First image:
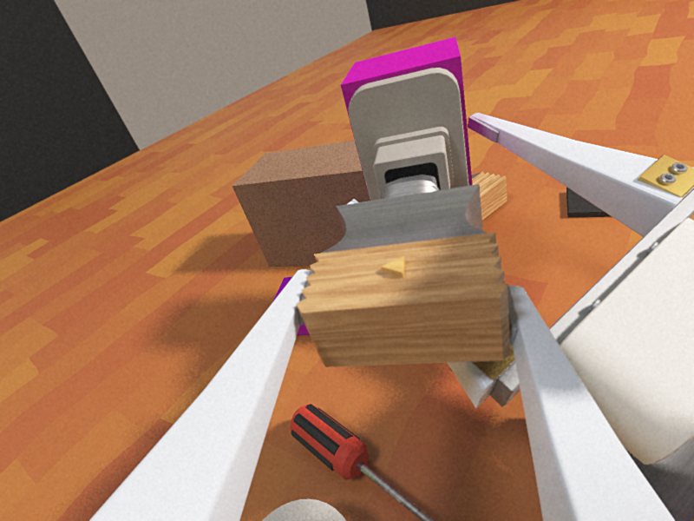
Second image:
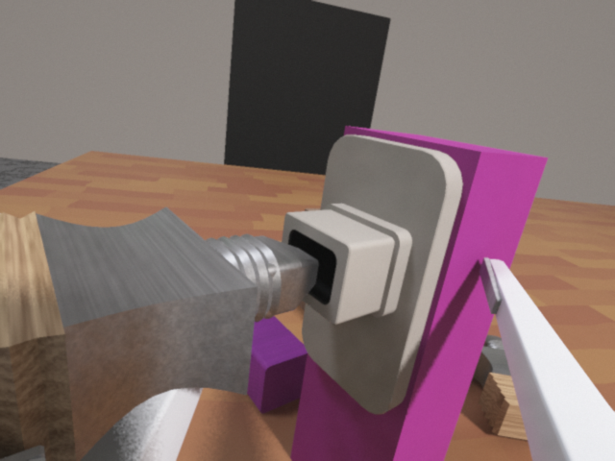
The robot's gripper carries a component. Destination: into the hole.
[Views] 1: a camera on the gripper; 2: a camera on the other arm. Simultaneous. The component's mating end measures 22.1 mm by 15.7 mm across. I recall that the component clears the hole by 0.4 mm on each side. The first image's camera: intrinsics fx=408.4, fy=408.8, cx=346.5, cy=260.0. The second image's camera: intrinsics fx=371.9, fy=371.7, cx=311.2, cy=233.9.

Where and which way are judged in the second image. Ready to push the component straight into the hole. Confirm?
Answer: Yes. It's lined up and straight, so guide it straight in.
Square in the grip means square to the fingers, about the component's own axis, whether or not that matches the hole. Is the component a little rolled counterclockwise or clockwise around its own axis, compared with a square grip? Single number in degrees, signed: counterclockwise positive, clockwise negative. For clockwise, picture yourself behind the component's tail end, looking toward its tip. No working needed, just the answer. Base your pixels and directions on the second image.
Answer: 13
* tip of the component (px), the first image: [412, 184]
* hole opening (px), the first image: [412, 183]
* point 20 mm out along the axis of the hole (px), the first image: [410, 205]
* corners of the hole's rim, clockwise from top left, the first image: [384, 171], [435, 162], [440, 195], [391, 203]
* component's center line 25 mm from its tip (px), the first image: [410, 213]
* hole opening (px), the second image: [308, 265]
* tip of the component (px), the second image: [305, 266]
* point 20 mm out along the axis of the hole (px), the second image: [252, 276]
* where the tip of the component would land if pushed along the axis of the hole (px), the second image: [308, 265]
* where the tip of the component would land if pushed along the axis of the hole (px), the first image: [412, 183]
